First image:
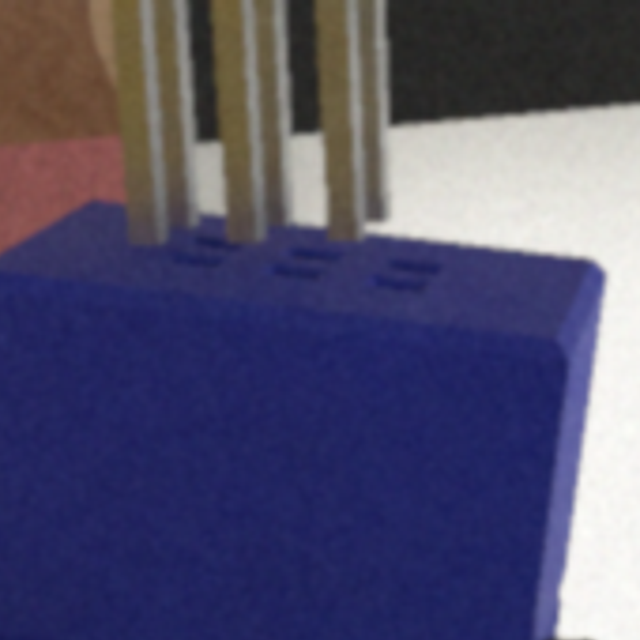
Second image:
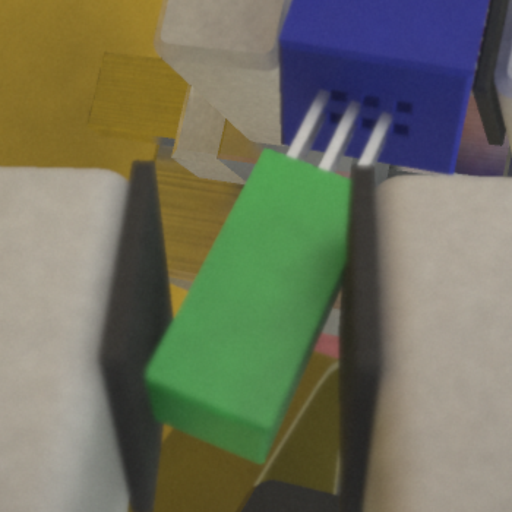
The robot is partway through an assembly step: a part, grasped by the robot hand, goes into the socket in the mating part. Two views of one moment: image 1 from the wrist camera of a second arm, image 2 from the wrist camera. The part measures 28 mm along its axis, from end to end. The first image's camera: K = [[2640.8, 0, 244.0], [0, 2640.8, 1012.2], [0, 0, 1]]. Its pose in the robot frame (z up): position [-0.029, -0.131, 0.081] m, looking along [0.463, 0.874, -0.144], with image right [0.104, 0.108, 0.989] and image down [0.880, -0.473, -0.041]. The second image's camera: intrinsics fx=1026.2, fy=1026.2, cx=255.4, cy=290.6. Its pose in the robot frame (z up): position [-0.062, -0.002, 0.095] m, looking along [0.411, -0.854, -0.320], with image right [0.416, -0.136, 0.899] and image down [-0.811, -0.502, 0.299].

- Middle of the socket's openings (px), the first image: [303, 262]
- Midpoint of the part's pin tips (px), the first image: [261, 231]
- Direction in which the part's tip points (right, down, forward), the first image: [0.06, 0.91, 0.42]
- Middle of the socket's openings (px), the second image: [369, 114]
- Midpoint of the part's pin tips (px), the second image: [353, 115]
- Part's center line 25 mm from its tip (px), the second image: [222, 386]
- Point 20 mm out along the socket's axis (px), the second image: [310, 332]
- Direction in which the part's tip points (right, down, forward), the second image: [0.39, -0.79, 0.47]
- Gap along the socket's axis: 0.6 mm
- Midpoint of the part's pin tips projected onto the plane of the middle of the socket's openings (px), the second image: [354, 110]
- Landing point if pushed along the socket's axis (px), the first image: [259, 256]
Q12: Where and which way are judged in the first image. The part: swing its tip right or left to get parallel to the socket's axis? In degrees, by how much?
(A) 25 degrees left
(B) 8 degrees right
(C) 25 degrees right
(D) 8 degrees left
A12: D
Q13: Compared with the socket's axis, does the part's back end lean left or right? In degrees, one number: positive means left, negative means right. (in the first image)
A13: 8
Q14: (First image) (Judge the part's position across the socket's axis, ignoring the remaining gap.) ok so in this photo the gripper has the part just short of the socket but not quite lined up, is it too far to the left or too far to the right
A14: too far to the left
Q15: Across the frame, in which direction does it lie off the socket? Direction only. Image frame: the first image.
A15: left
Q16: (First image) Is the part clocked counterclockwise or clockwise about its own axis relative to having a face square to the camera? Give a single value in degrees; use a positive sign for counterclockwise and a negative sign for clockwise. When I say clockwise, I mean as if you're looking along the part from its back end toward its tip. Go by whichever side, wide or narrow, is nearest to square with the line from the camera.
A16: -17
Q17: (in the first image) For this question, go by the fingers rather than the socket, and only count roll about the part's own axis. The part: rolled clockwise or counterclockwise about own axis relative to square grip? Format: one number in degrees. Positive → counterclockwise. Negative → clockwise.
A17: -5
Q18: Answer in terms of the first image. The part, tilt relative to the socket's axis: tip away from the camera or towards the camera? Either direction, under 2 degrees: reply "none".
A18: none
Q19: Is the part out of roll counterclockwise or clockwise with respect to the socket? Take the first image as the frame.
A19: Clockwise
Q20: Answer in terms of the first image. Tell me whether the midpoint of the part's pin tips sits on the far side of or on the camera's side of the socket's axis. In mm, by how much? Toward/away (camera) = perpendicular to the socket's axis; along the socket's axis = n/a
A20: Far side, 0.3 mm
